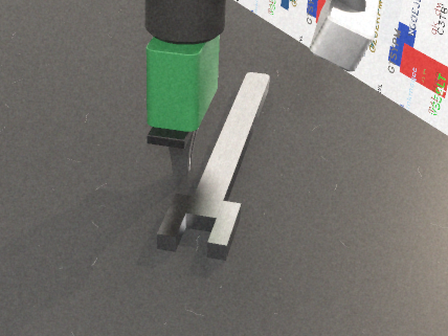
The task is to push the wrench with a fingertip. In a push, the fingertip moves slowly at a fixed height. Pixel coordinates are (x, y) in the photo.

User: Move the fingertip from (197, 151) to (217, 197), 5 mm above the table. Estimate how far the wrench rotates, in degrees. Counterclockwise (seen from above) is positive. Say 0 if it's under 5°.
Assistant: 7
